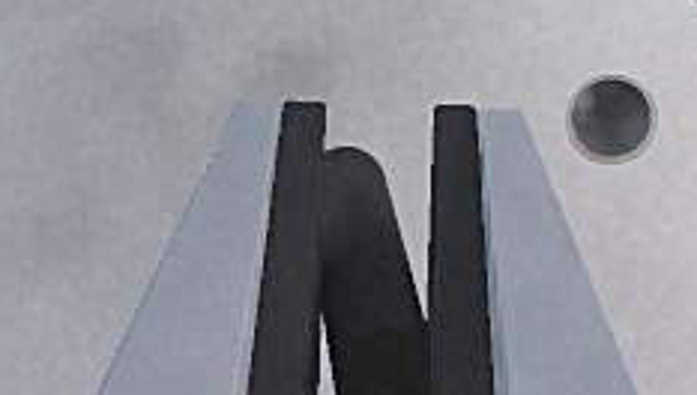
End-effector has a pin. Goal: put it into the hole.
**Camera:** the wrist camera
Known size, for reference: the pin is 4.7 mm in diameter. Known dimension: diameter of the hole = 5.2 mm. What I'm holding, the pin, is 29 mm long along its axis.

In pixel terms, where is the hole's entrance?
[611, 119]
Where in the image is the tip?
[344, 186]
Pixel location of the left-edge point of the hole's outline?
[571, 120]
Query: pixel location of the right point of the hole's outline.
[651, 119]
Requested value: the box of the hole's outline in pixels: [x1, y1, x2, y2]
[571, 80, 651, 158]
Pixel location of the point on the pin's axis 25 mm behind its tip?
[380, 350]
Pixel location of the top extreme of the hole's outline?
[612, 80]
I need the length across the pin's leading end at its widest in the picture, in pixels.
84 px
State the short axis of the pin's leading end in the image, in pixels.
80 px
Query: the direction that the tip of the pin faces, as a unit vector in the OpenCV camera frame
[-0.14, -0.19, 0.97]
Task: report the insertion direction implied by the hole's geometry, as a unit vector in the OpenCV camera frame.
[-0.05, -0.17, 0.98]
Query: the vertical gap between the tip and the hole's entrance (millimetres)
19 mm
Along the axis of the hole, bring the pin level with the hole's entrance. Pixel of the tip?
[351, 103]
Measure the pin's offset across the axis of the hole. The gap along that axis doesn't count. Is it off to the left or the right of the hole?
left
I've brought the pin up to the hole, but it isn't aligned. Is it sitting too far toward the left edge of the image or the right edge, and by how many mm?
The left edge, 17 mm
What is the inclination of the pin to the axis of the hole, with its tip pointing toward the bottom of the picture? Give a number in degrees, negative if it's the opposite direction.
-1
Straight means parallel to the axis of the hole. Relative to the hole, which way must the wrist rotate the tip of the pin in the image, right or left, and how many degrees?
Right, 5 degrees
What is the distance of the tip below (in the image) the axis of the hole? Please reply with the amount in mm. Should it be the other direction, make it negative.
-1
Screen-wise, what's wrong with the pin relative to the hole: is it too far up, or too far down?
It's too far up on the screen.
